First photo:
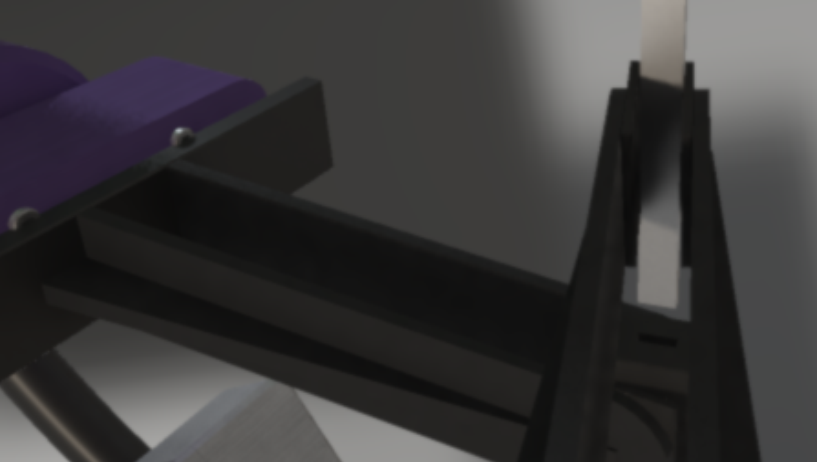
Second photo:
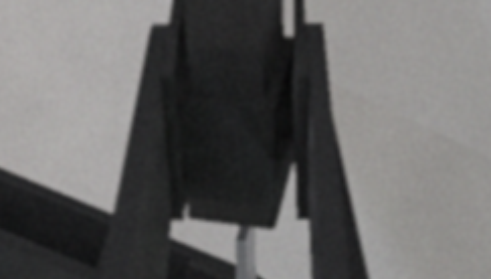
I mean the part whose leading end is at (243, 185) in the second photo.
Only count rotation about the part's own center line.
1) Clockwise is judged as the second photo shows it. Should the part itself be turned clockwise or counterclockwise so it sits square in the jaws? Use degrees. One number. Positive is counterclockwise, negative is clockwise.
11
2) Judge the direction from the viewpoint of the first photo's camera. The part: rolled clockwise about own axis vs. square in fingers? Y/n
No
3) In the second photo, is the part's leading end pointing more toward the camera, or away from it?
Away
